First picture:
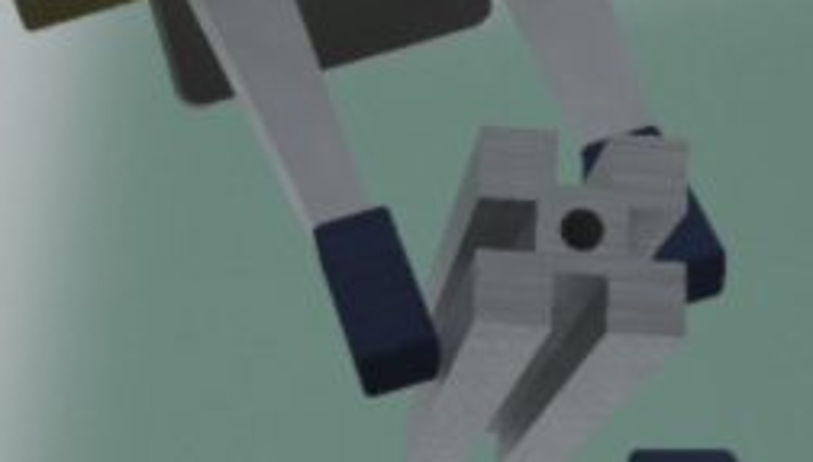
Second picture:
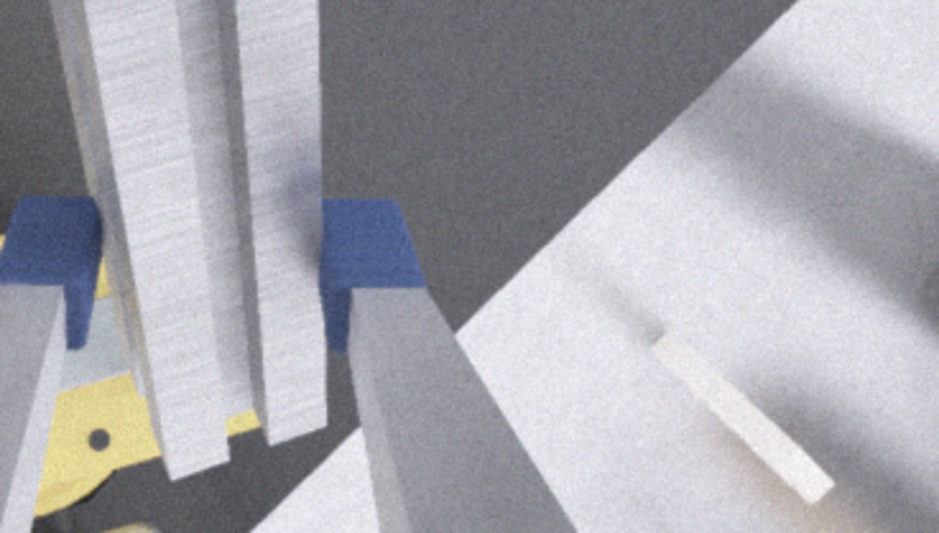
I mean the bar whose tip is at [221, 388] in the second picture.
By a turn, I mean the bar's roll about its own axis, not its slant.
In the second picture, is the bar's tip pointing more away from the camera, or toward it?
Away
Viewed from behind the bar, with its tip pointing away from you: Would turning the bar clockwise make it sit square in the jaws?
Yes
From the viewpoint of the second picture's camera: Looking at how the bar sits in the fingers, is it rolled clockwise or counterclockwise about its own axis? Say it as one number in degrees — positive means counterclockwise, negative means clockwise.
20
